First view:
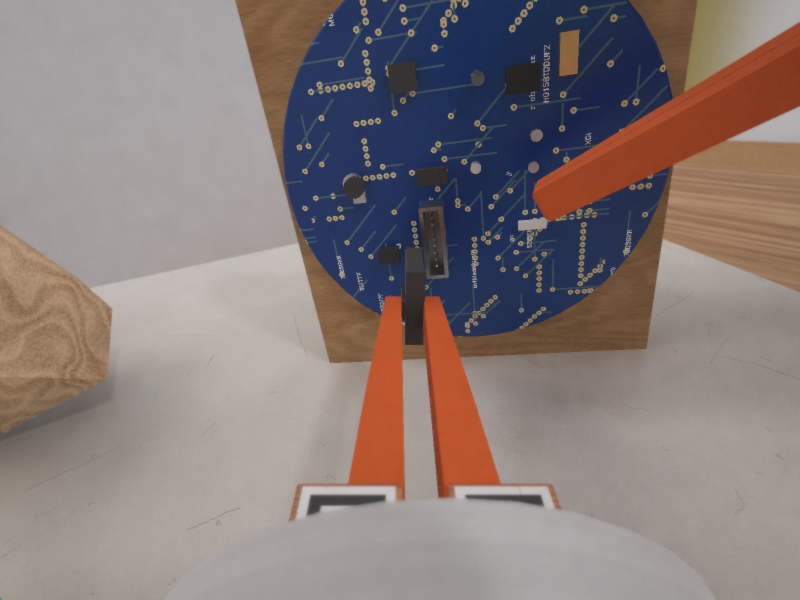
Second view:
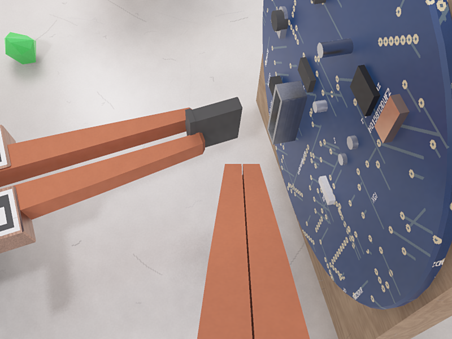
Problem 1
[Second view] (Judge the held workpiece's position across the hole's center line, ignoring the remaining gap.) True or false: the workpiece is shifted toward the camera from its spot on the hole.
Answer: False

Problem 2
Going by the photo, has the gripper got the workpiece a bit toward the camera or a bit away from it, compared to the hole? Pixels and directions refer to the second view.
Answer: A bit away from the camera, 10.2 mm.

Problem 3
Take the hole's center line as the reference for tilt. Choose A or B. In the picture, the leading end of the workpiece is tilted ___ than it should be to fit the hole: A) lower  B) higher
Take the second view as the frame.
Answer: B

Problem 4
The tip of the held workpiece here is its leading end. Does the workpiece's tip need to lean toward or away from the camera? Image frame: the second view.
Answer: It needs to lean toward the camera.

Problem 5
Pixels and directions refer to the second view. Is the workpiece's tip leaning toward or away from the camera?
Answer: It's leaning away from the camera.

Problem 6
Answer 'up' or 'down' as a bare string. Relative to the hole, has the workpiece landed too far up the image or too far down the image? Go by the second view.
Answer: up

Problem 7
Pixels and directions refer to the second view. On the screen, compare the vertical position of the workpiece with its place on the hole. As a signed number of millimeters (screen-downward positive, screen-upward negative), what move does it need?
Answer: +1.5 mm

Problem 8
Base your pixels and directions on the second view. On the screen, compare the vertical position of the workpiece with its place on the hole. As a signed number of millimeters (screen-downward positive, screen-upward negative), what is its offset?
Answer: -1.5 mm
